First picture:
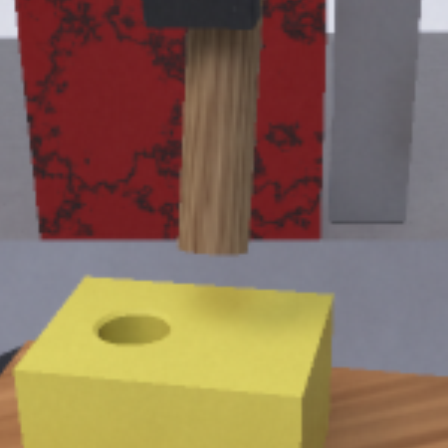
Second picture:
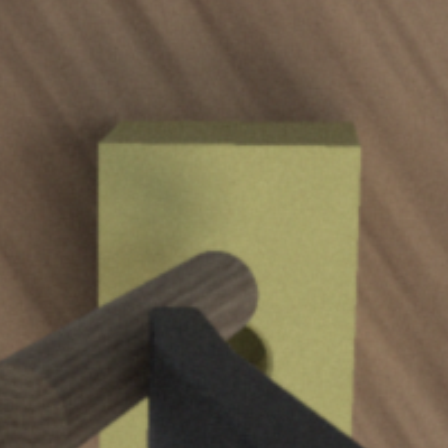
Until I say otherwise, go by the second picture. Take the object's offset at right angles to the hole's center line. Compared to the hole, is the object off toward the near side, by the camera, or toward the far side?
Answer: Toward the near side, 13.8 mm.

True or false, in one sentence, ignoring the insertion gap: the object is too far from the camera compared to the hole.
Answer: False, it is not too far from the camera.

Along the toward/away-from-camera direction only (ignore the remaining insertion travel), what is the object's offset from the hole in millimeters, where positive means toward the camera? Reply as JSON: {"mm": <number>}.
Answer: {"mm": 13.8}

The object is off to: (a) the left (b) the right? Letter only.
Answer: a

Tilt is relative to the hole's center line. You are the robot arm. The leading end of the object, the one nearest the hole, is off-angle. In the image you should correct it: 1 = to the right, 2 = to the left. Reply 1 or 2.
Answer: 2

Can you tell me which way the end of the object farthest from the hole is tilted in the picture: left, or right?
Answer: Left

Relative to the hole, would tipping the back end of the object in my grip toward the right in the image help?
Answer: Yes
